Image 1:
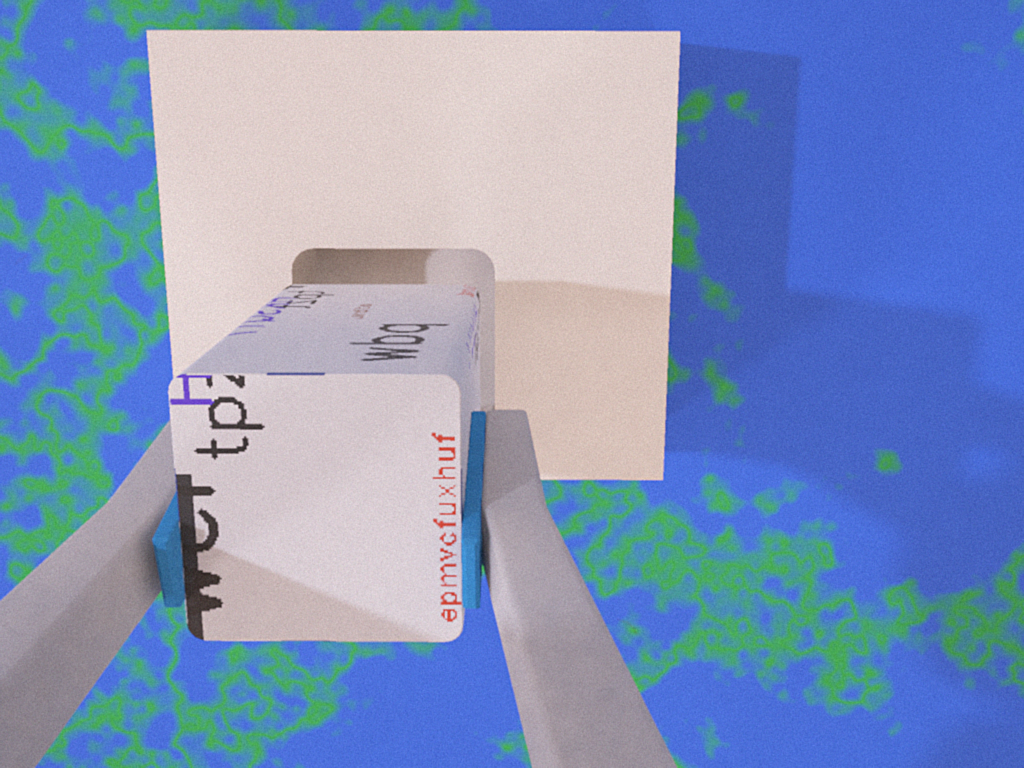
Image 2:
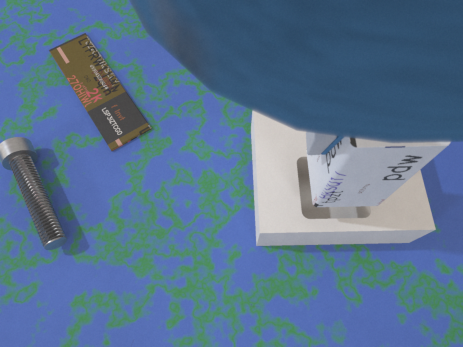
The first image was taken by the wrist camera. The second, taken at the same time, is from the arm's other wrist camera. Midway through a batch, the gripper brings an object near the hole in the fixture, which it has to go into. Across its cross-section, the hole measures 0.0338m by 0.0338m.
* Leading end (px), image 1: [383, 380]
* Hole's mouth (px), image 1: [395, 348]
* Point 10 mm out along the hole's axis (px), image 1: [388, 361]
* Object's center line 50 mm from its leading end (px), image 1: [329, 492]
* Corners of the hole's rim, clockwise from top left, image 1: [290, 248], [494, 248], [495, 443], [299, 443]
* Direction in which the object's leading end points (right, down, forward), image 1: [0.01, -0.25, 0.97]
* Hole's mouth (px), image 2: [332, 186]
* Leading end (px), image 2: [341, 175]
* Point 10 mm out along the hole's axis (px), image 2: [337, 178]
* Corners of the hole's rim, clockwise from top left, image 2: [296, 156], [360, 155], [372, 217], [302, 219]
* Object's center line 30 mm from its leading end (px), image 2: [363, 144]
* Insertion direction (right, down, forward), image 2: [0.01, 0.40, 0.91]
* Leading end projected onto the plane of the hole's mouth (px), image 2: [332, 188]
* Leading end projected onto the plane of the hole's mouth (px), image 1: [394, 356]
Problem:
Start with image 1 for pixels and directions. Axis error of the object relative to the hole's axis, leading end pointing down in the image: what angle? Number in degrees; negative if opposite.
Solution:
0
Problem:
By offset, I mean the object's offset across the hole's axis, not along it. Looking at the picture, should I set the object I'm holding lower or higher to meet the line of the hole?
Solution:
higher
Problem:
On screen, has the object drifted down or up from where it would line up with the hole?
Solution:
Down
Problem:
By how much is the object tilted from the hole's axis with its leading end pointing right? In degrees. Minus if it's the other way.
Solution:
0
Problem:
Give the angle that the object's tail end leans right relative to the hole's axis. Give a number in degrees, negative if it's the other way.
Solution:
0
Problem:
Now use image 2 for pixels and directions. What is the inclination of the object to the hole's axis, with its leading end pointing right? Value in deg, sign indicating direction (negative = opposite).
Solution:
0
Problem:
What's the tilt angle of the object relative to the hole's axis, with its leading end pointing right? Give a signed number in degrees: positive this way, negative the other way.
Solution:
0
